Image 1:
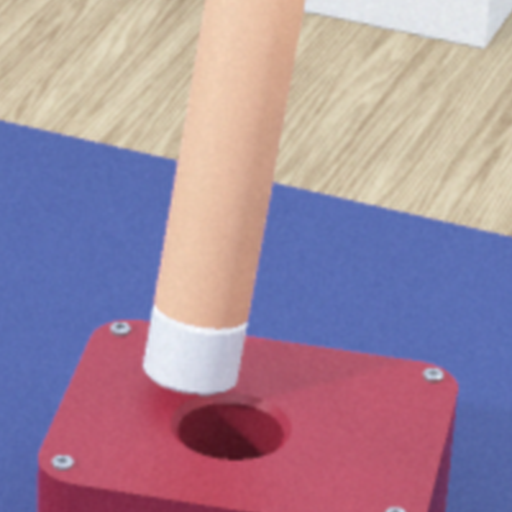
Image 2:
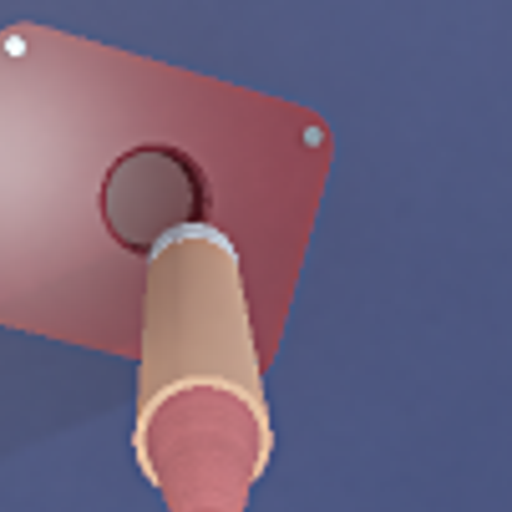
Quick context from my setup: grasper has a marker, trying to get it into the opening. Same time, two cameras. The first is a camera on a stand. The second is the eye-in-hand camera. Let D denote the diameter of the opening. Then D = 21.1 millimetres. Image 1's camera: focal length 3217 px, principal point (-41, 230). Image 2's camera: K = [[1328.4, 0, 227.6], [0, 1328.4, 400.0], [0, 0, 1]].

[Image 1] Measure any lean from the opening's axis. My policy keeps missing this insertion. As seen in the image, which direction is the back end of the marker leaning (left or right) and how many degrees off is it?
Right, 6 degrees

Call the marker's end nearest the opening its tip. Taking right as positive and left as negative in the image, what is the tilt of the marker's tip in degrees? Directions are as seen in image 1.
-6°

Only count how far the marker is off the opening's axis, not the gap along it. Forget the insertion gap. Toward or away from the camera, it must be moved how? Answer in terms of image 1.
Toward the camera

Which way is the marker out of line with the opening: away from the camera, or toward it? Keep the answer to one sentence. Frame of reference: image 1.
It is out of line away from the camera.

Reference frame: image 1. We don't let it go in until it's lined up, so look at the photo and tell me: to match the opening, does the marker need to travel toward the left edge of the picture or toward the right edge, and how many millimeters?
Toward the right edge, 8.8 mm

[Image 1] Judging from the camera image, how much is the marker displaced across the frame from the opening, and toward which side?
8.8 mm toward the left

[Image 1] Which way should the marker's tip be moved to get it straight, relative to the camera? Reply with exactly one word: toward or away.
away
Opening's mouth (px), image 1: (230, 425)
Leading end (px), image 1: (189, 377)
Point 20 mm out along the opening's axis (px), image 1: (235, 340)
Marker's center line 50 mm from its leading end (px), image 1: (230, 145)
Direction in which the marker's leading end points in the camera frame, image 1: [-0.13, 0.92, 0.36]
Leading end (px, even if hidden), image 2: (192, 266)
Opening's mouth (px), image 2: (156, 201)
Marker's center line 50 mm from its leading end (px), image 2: (196, 332)
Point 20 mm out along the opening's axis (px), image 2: (168, 204)
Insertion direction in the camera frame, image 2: [-0.17, -0.18, 0.97]
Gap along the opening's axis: 2.7 mm
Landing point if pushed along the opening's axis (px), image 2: (190, 265)
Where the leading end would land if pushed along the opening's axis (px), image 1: (188, 388)
